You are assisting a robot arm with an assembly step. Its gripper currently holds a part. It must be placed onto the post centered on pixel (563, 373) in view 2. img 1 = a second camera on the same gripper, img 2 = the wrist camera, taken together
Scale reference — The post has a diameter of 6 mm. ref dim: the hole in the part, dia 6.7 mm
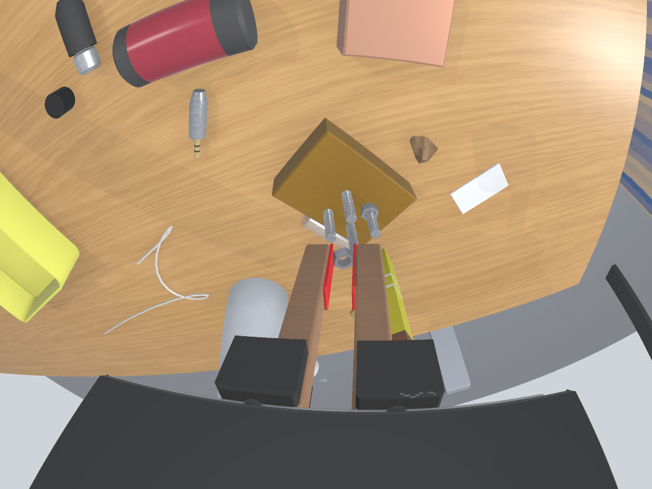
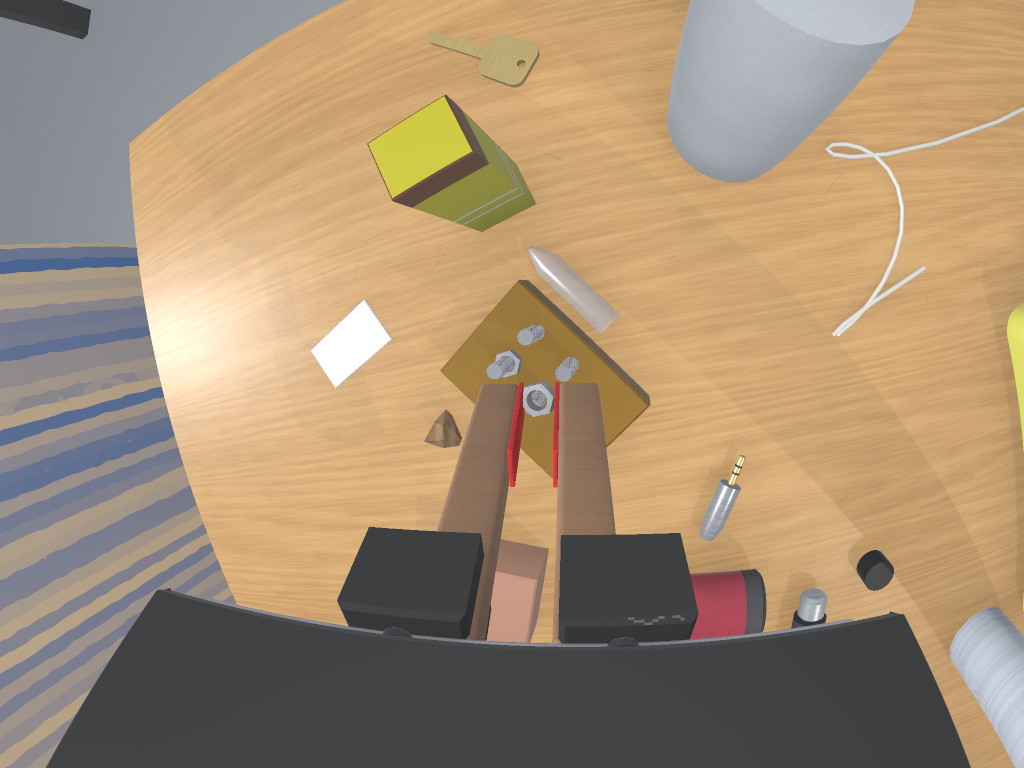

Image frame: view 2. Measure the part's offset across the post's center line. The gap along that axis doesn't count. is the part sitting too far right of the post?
no

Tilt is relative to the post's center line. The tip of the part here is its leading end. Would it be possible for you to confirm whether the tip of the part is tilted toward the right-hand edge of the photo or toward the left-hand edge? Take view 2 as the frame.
It is tilted toward the right-hand edge.

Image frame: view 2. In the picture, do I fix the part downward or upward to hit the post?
Fix it upward in the picture.

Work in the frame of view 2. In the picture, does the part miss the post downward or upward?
It misses downward in the picture.
